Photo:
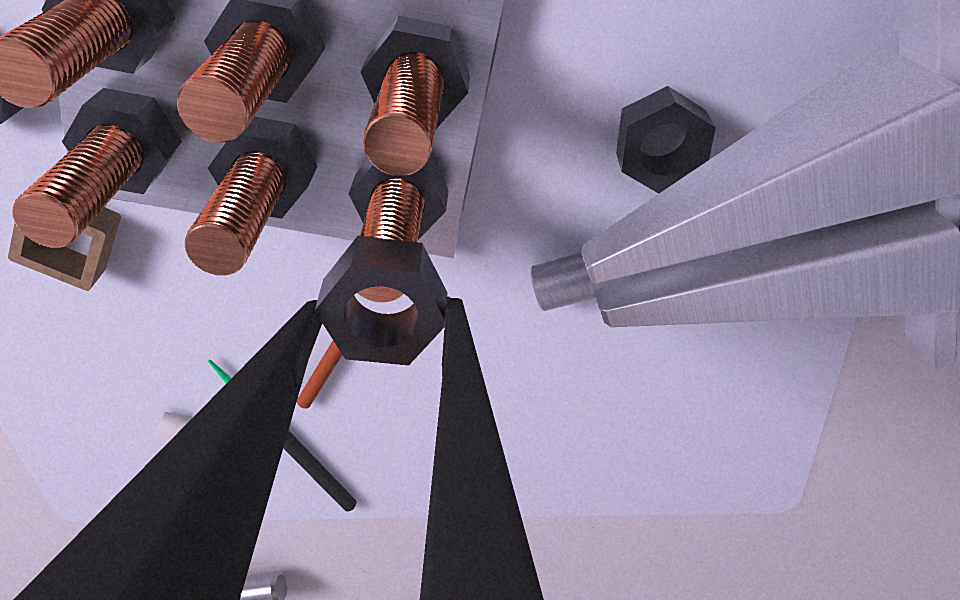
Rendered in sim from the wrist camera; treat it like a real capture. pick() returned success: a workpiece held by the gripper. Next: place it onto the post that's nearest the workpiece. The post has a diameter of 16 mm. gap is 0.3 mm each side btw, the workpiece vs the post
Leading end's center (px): (386, 285)
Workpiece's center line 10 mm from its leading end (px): (382, 308)
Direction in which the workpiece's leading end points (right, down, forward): [-0.03, -0.55, 0.83]
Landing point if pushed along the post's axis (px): (391, 259)
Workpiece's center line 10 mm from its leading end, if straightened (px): (380, 310)

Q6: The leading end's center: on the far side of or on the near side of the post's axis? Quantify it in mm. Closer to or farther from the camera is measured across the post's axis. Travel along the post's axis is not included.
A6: Near side, 7.0 mm

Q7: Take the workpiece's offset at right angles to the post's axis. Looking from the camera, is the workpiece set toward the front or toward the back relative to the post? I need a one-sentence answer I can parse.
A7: It is set toward the front.

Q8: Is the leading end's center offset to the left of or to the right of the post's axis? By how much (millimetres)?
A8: Right, 2.0 mm

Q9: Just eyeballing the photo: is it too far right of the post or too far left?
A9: It's too far right.

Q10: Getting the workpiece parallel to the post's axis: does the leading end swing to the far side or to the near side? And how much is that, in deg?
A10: Near side, 3°

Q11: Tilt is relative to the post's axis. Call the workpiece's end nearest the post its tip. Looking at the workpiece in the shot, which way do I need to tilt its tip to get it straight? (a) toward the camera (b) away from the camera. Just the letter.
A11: a

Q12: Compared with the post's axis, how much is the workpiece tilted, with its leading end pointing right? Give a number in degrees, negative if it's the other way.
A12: -2

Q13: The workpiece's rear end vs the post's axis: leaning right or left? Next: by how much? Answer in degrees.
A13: Right, 2°
